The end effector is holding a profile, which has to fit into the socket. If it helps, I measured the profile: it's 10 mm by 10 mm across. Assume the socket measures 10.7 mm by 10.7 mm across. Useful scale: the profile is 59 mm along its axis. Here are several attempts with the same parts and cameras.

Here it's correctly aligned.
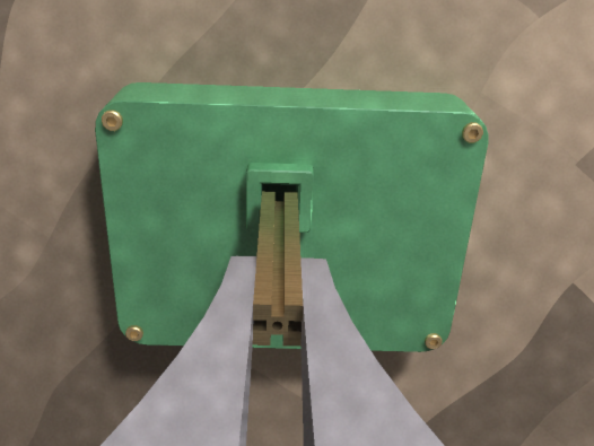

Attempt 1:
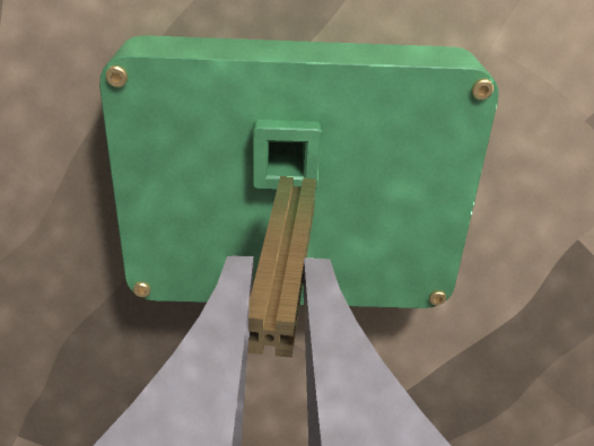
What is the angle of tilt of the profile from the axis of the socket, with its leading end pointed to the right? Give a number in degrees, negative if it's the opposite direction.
7
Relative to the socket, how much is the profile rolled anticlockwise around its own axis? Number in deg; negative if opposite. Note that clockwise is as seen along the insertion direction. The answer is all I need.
0
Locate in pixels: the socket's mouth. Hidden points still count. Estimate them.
(286, 160)
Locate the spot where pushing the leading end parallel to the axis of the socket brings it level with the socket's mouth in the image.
(297, 176)

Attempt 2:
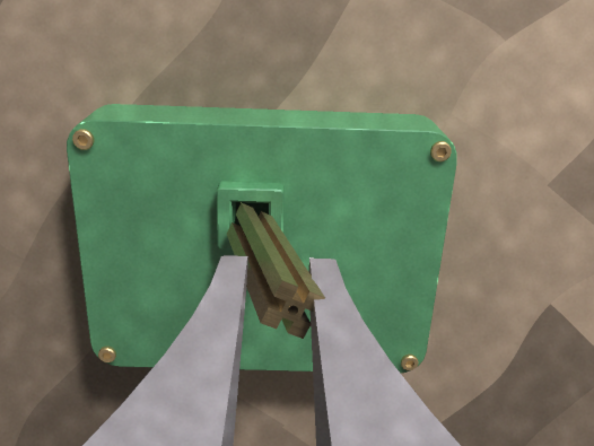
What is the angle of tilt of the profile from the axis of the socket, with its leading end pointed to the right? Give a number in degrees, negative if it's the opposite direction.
-11
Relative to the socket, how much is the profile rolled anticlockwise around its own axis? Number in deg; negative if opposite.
-25
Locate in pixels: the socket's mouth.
(250, 220)
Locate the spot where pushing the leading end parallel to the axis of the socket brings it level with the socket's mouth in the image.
(250, 220)

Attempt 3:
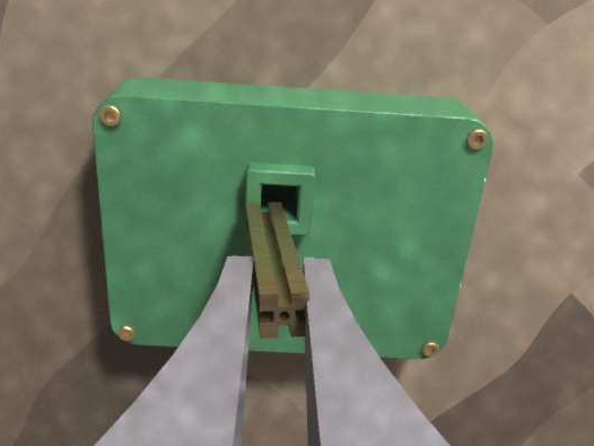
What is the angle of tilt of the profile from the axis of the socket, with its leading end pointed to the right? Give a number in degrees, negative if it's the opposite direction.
-6
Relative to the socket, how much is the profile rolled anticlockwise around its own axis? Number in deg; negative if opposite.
3
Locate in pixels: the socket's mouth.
(279, 204)
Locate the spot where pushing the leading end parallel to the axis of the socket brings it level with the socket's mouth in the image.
(263, 217)

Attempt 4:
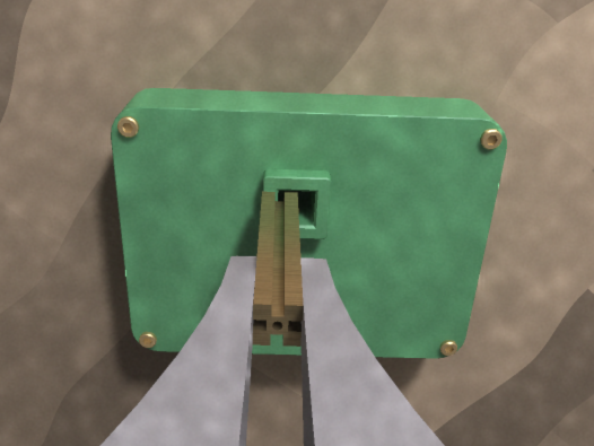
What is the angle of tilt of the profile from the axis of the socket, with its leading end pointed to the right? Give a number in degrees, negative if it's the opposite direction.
0
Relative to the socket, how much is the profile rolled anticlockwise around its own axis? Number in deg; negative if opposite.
0
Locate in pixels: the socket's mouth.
(296, 209)
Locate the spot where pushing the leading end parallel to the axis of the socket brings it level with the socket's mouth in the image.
(279, 205)

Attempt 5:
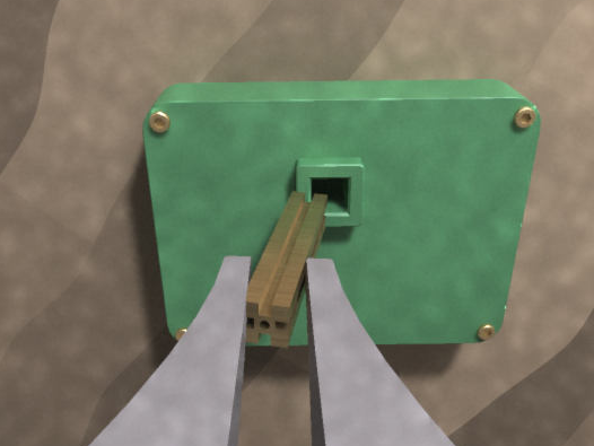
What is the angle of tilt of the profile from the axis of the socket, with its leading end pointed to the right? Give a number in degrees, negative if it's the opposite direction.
11
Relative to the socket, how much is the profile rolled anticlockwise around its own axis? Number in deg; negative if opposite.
-3
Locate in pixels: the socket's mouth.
(329, 197)
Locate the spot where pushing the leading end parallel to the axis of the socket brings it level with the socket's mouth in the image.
(308, 203)

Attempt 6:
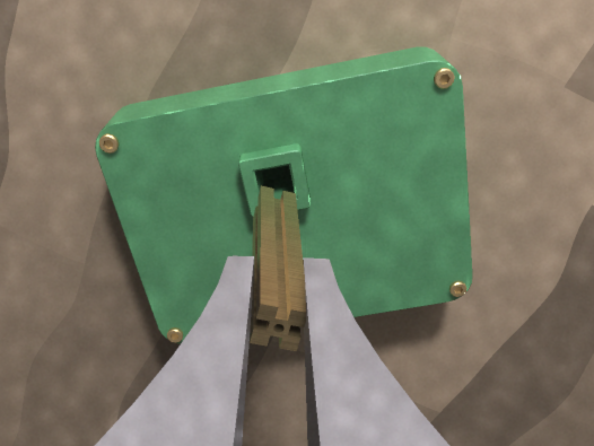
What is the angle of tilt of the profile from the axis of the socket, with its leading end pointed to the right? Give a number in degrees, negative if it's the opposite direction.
-2
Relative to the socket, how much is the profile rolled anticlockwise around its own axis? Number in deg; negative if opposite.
-25
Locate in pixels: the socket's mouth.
(275, 185)
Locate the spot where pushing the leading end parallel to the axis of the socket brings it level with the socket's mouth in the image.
(274, 184)

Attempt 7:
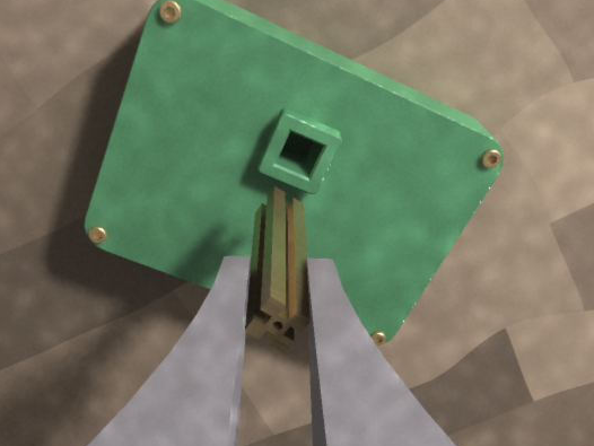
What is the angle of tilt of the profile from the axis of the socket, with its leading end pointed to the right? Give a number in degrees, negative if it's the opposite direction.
0
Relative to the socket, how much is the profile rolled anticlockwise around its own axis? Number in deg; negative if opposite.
-10
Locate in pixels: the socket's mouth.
(299, 155)
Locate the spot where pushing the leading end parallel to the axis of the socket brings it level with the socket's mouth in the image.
(279, 192)
